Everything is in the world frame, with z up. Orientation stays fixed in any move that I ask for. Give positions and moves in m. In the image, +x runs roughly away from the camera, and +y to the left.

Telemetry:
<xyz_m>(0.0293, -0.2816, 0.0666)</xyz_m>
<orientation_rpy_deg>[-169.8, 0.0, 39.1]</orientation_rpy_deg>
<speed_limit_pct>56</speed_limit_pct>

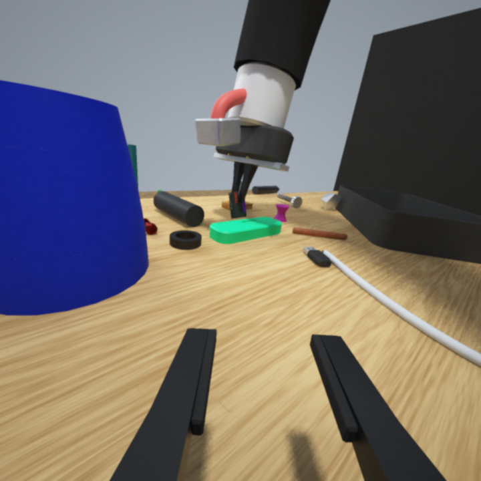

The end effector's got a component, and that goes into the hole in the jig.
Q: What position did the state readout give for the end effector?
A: (0.0293, -0.2816, 0.0666)
